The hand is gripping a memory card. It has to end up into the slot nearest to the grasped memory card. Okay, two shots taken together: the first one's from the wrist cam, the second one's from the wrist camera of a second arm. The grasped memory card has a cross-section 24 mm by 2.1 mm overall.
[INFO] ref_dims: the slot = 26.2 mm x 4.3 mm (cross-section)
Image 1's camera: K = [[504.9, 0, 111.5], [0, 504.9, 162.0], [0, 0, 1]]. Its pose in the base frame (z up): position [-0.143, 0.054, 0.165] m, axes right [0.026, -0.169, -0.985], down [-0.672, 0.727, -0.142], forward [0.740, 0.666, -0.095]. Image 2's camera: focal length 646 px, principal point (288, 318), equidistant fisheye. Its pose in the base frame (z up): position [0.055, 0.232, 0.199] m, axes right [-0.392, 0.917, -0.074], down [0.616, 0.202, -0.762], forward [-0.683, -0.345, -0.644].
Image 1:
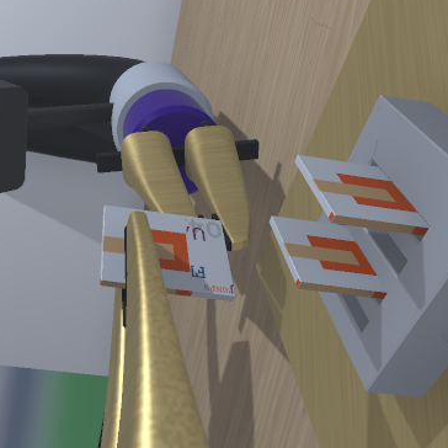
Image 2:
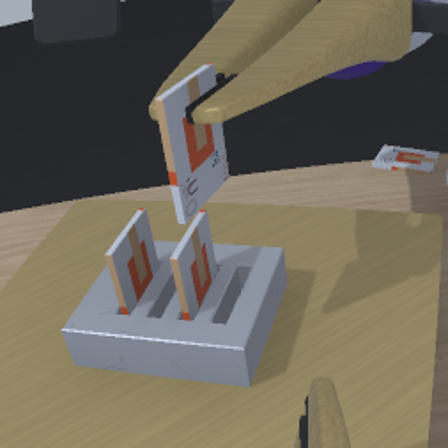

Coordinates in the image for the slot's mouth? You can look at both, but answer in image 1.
(341, 286)
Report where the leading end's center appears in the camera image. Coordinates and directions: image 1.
(226, 258)
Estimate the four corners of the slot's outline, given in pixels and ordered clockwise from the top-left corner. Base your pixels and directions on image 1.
(326, 246), (367, 320), (359, 333), (320, 257)
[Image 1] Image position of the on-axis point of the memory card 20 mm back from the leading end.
(149, 248)
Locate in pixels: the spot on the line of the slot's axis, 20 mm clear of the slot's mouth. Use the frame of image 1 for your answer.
(267, 276)
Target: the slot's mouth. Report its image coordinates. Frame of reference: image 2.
(231, 291)
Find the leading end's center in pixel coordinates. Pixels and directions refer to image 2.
(205, 199)
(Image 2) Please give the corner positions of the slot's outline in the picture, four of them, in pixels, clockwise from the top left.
(237, 264), (251, 265), (225, 322), (210, 321)
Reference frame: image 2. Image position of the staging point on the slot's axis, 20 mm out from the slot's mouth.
(222, 231)
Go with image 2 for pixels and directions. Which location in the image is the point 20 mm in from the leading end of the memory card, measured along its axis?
(193, 127)
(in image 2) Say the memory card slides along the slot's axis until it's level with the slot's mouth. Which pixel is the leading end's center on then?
(221, 296)
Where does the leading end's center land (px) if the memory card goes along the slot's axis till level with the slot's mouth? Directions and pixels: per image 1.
(342, 273)
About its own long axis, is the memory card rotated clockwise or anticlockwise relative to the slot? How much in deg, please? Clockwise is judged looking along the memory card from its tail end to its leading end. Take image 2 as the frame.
9.0° clockwise
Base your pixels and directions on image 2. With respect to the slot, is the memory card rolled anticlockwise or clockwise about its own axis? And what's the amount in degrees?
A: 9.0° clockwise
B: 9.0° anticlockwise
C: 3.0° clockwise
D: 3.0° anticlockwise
A
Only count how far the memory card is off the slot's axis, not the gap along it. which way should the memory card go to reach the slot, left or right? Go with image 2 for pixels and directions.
right
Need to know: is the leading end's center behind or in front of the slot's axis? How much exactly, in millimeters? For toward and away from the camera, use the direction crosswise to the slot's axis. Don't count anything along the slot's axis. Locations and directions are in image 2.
1.2 mm in front
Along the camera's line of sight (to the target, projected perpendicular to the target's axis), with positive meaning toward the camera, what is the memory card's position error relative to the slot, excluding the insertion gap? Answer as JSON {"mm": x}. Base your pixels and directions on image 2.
{"mm": 1.2}
